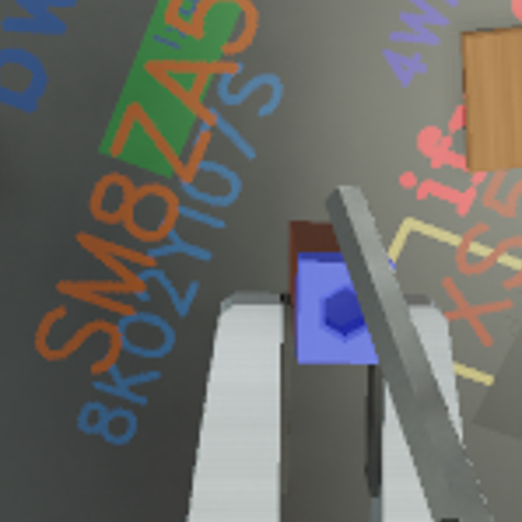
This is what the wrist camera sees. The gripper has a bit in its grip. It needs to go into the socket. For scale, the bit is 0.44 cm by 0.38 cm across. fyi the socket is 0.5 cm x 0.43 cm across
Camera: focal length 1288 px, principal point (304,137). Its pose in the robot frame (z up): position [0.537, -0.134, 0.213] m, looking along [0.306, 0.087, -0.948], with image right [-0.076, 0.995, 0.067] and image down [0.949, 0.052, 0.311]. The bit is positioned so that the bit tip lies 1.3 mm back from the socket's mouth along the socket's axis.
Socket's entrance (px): (345,312)
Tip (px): (345,201)
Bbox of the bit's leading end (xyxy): [324, 184, 365, 218]
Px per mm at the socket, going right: 9.8
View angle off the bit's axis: 33°
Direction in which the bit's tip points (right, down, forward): [-0.16, -0.46, 0.87]
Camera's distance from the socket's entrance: 13.2 cm
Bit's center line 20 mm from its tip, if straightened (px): (362,228)
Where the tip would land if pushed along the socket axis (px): (344,200)

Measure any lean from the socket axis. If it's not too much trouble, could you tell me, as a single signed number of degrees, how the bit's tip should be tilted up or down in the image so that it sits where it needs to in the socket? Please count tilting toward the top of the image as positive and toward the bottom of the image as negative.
-24°

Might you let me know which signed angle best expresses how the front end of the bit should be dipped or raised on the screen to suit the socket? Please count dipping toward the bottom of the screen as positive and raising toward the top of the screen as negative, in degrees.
+24°

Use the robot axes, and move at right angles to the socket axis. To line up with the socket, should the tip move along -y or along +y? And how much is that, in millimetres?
0.8 mm +y

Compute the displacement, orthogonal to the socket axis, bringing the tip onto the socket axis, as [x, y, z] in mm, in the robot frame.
[11.1, 0.8, 2.9]

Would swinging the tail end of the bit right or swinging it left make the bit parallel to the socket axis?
Left

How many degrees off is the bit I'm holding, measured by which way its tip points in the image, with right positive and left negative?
-7°

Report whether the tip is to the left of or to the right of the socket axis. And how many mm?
0.2 mm left

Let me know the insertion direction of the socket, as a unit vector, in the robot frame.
[0.25, 0.04, -0.97]

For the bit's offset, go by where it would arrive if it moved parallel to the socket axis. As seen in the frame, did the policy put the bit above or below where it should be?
Above

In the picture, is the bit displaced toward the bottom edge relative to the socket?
No

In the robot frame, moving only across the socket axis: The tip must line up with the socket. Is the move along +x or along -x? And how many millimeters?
11.1 mm +x
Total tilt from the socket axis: 25°
